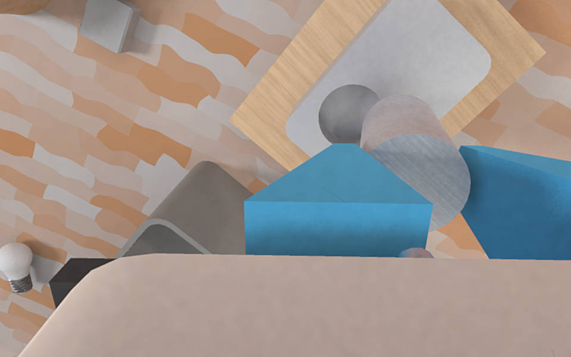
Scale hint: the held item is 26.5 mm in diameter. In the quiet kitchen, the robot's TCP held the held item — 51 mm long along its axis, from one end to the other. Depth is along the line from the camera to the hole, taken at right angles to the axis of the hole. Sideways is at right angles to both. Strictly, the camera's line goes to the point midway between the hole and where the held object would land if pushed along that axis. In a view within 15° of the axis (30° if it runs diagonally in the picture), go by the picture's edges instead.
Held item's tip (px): x=399, y=131
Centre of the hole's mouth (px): x=351, y=117
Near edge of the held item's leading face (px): x=385, y=97
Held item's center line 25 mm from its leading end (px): x=403, y=153
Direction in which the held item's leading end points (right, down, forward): [0.21, -0.38, 0.90]
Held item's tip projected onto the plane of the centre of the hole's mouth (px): x=392, y=120
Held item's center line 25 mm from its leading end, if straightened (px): x=413, y=153
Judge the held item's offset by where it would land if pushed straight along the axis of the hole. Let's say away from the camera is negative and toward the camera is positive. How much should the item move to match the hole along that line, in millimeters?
+8 mm
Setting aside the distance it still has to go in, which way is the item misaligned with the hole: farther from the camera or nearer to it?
Farther
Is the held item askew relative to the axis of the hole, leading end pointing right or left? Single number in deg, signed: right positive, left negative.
6
